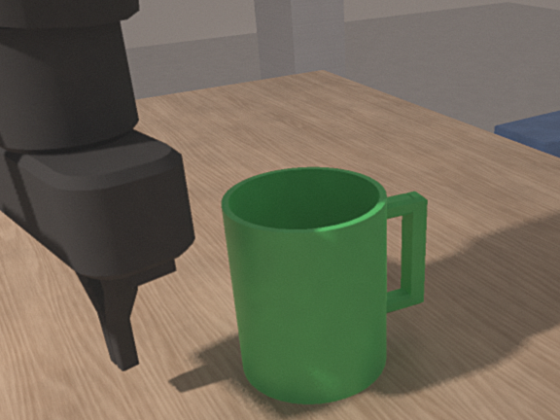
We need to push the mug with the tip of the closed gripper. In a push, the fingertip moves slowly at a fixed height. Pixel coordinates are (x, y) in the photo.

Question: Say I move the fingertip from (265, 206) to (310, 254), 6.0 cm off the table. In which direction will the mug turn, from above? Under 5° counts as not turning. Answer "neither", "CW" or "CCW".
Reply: neither
